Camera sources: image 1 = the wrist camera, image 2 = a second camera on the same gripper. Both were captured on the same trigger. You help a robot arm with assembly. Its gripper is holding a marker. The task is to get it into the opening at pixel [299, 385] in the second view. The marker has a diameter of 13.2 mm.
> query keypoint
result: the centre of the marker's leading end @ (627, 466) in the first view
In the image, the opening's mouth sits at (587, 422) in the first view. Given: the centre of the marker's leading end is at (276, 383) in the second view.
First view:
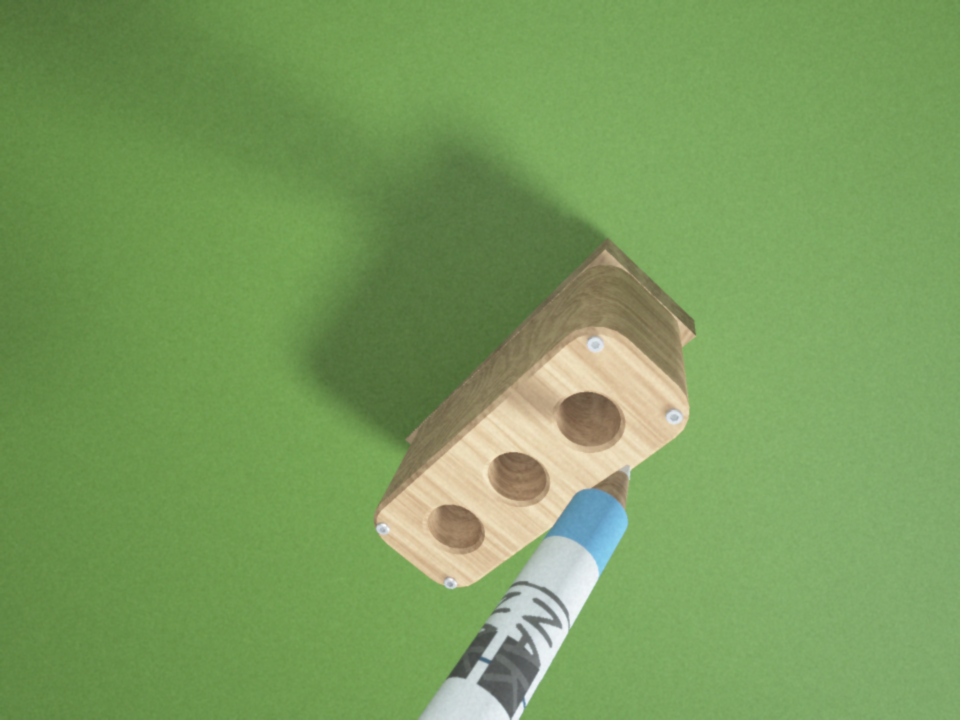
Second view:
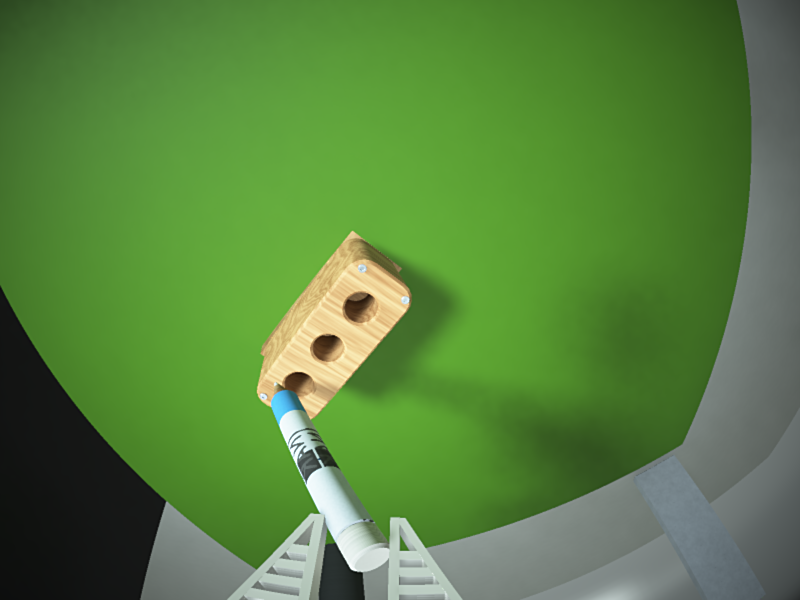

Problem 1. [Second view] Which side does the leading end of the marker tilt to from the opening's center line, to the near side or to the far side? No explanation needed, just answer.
far side

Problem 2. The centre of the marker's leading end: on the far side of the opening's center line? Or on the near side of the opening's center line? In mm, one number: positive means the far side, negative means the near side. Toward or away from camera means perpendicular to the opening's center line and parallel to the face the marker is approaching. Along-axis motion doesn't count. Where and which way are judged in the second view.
-4.5

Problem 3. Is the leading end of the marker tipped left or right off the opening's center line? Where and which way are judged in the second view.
left

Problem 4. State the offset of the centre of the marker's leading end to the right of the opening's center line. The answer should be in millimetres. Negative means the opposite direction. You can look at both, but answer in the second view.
-12.0

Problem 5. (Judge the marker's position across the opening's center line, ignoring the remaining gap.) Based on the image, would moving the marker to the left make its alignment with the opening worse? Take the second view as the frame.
Yes
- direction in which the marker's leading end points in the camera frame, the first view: [0.51, -0.44, 0.74]
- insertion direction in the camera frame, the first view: [0.21, -0.44, 0.87]
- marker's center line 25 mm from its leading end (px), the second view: (288, 410)
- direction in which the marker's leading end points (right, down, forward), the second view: [-0.51, -0.29, 0.81]
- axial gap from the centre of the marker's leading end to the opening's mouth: 6.5 mm
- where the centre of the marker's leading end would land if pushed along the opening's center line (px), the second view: (277, 375)
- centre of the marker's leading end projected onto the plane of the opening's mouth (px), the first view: (628, 451)

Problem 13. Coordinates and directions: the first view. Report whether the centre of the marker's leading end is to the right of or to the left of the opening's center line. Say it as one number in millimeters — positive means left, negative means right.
-10.4

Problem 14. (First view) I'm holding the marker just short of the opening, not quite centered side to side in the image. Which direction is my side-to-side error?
Rightward.
